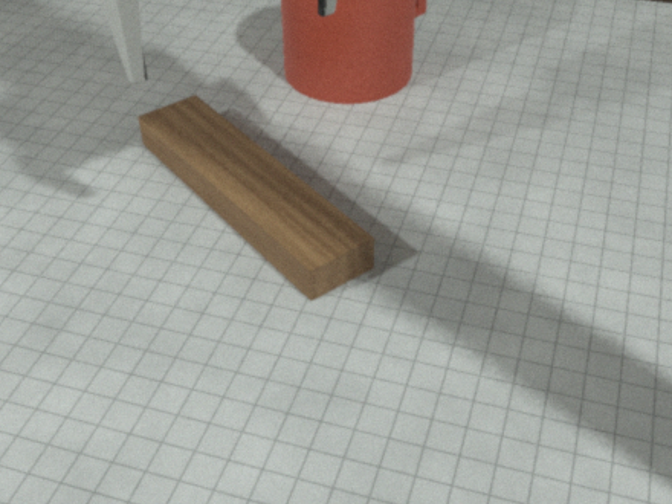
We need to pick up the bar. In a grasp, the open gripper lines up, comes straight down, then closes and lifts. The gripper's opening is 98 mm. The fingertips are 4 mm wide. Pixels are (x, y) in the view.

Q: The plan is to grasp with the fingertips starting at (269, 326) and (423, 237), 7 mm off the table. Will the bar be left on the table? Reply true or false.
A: true
